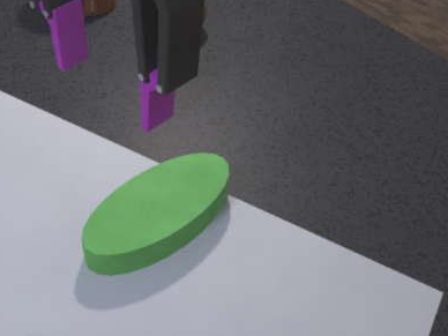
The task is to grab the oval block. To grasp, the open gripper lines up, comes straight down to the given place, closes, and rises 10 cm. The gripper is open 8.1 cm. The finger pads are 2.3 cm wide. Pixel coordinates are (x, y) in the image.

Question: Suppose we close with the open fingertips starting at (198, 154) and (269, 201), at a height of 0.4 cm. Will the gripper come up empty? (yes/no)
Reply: yes
